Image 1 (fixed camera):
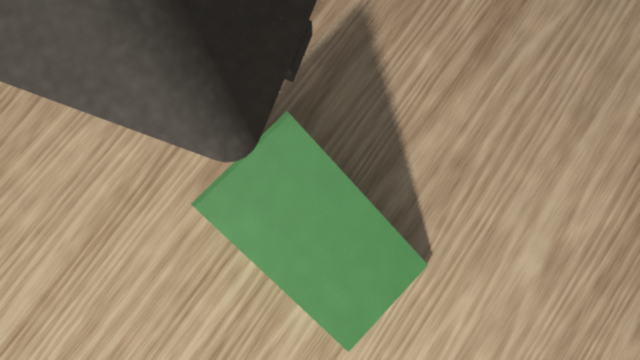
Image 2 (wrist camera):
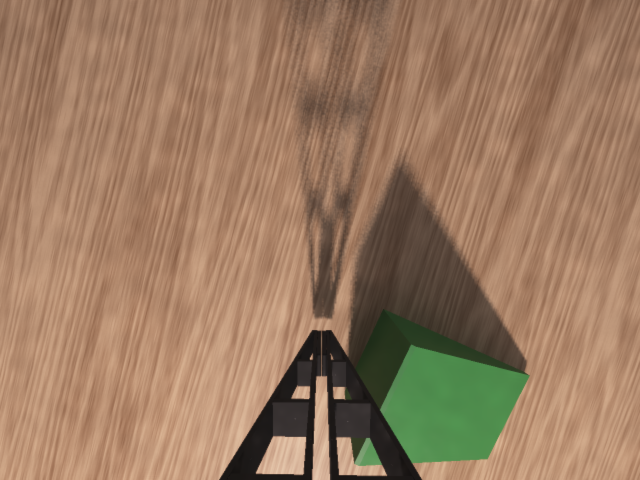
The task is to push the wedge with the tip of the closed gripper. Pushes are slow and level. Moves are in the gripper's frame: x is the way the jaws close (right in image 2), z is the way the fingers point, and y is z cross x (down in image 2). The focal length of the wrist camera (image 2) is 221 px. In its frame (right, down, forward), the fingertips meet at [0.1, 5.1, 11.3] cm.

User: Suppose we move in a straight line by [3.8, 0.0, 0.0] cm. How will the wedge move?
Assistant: It slides, and turns clockwise by about 20° (seen from above).
